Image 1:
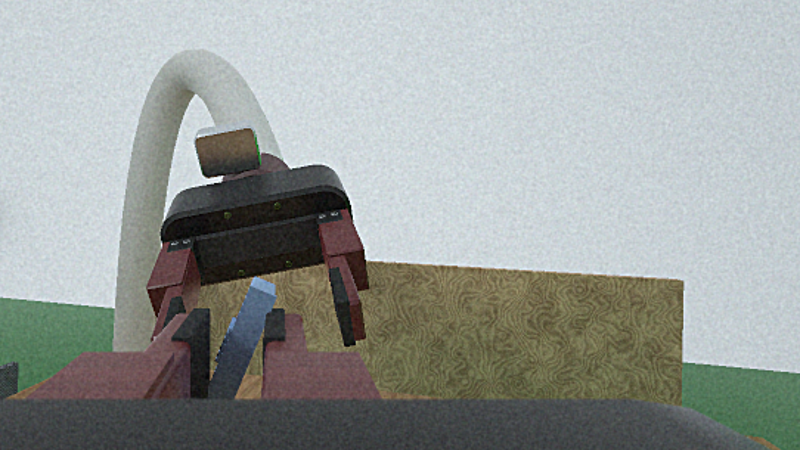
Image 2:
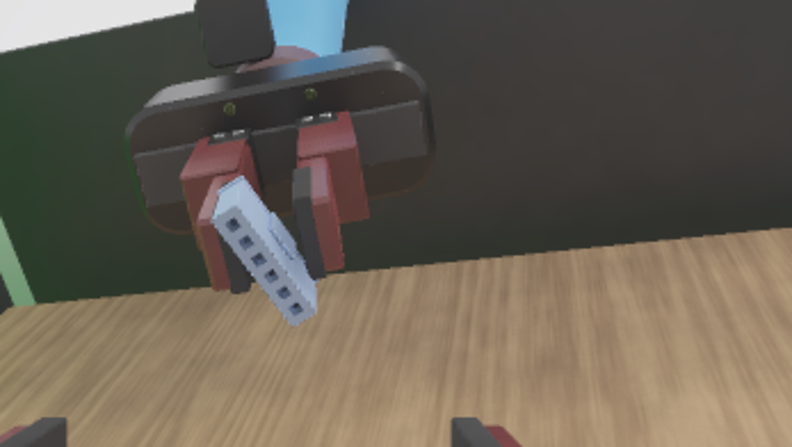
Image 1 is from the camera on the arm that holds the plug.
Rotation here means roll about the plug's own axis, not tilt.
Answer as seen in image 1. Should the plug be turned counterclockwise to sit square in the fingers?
Yes
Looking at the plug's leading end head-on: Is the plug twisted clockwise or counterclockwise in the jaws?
Counterclockwise
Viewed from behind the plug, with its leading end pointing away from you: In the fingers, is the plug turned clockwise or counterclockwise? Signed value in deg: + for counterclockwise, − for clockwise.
-22.7
